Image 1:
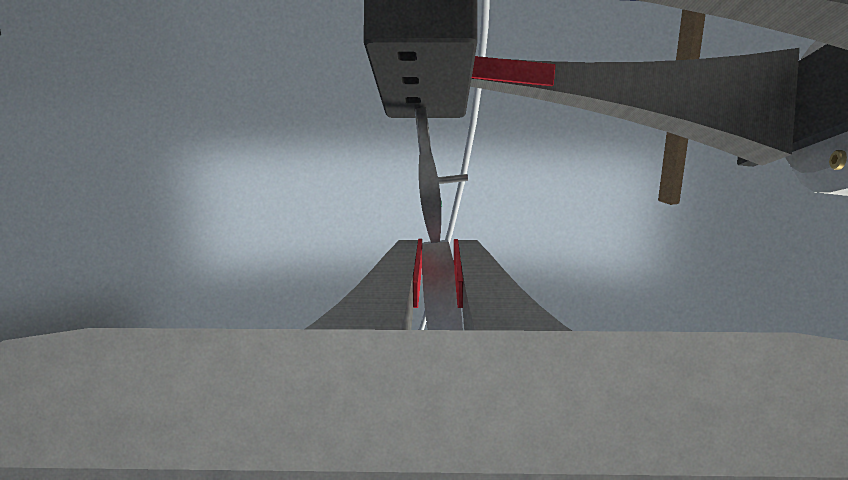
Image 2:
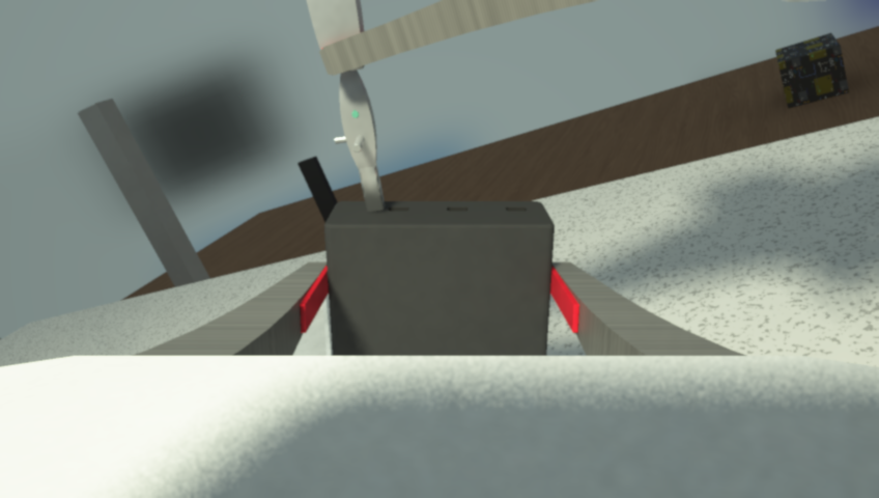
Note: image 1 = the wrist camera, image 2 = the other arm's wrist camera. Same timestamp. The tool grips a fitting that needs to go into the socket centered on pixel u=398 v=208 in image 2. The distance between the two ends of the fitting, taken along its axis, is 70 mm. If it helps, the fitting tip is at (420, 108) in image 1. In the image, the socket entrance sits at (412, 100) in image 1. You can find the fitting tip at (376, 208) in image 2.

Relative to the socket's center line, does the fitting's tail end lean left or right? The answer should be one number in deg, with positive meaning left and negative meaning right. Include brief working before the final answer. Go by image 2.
Tip at (376, 208)
30 mm back along its center line: (352, 89)
If it were straight, that would be at (371, 86)
The difference has a component of 19.3 px left
At about 4.3 px/mm, that's 19.3 / 4.3 = 4.5 mm
Its tail end leans asin(4.5 / 30) = 9° that way, so its tip points right
Answer: 9
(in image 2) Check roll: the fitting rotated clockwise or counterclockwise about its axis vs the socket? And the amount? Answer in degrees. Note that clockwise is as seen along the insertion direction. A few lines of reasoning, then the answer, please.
Across its tip, its midline runs from (367, 209) to (384, 207)
Matched to the socket, that would run from (367, 209) to (384, 207)
So it's rolled about 0°
Answer: 0°
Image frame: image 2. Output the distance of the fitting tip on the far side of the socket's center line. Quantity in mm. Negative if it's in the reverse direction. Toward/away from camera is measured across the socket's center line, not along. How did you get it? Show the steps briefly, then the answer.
Image 2: tip at (376, 208), socket at (398, 208)
Image 1: tip at (420, 108), socket at (412, 100)
Let g be the gap along the axis, d the offset away from image 2's camera, and s the offset to the right in image 2
s ≈ -5.7 mm
In image 2 it looks 0.2 mm out along the axis: 0.96 g + 0.27 d = 0.2
In image 1 it looks 2.0 mm across the axis (right is positive): -0.99 d - 0.13 s = 2.0
Solving: g = 0.6 mm, d = -1.3 mm
Answer: -1.3
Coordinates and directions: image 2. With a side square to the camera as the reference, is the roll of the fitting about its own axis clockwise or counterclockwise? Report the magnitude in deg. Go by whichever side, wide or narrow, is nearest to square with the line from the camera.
clockwise, 9°
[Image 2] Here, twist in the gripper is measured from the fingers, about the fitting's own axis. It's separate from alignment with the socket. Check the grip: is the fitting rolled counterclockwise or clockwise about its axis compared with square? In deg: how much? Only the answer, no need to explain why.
0°
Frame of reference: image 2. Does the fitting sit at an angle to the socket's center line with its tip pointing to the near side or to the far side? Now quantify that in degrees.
far side, 6°
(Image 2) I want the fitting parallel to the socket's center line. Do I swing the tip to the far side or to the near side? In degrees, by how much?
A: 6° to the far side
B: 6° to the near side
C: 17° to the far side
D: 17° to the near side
B
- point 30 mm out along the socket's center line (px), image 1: (412, 219)
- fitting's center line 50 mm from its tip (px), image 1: (441, 298)
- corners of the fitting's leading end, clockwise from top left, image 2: (367, 207), (385, 205), (384, 209), (366, 212)
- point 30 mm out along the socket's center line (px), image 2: (395, 88)
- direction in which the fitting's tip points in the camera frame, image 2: [0.14, 0.89, 0.43]
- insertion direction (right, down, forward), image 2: [0.00, 0.94, 0.33]
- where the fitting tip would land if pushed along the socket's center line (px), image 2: (376, 210)
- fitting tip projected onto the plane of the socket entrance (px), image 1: (420, 106)
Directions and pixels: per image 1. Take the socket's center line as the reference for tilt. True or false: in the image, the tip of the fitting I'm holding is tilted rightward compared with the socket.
False
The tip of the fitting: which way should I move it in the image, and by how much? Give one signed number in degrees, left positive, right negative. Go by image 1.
-7°
